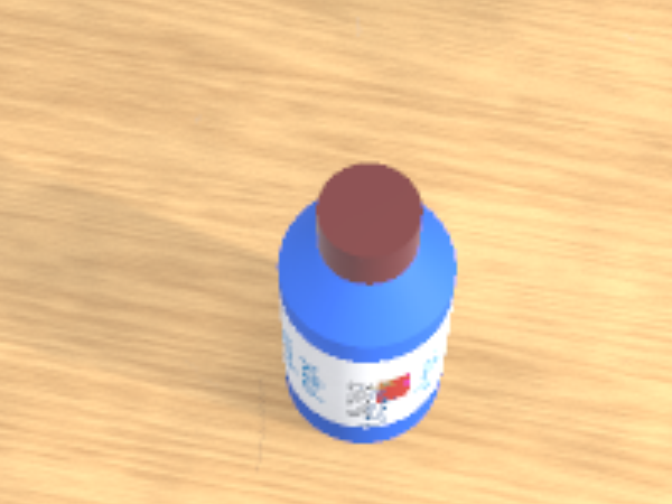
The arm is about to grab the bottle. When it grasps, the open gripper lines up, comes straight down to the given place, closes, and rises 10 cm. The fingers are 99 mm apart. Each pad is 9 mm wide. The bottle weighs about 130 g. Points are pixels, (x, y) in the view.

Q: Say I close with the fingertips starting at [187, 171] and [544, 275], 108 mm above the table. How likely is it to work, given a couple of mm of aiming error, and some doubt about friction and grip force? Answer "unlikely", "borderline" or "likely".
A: likely
